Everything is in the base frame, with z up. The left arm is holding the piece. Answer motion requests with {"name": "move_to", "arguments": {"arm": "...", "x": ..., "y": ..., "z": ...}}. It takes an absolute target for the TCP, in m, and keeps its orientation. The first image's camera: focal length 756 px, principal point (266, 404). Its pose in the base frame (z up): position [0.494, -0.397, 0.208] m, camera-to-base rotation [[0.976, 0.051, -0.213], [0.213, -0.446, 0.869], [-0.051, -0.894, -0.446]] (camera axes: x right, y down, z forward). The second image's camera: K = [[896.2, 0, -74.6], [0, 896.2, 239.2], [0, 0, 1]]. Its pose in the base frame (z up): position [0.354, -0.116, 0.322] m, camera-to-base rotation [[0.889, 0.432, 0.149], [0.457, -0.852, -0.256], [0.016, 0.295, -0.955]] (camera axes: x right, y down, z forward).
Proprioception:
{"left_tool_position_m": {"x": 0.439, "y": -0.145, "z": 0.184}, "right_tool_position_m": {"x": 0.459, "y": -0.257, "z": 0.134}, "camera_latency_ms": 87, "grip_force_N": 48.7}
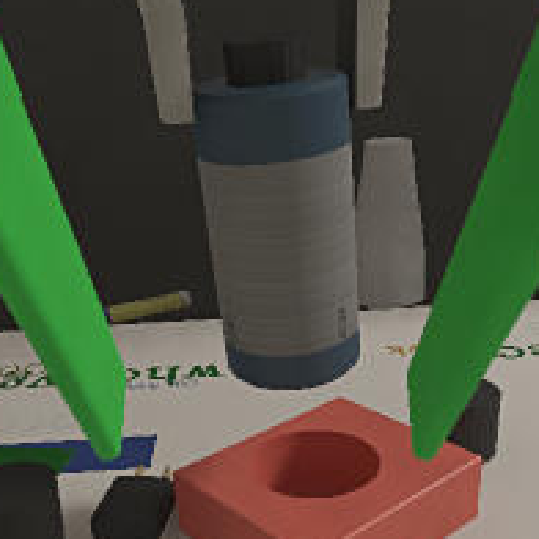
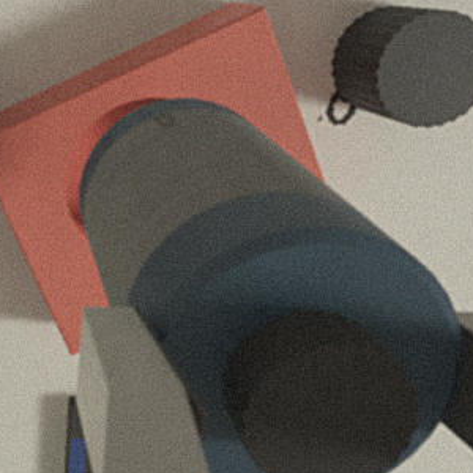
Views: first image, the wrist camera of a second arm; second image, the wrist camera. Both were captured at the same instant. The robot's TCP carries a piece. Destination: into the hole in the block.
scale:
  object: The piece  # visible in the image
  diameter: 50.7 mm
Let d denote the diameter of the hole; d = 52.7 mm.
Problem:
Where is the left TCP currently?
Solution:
{"x": 0.439, "y": -0.145, "z": 0.184}

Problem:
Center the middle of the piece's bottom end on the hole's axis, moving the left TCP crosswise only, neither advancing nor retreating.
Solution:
{"name": "move_to", "arguments": {"arm": "left", "x": 0.447, "y": -0.150, "z": 0.184}}
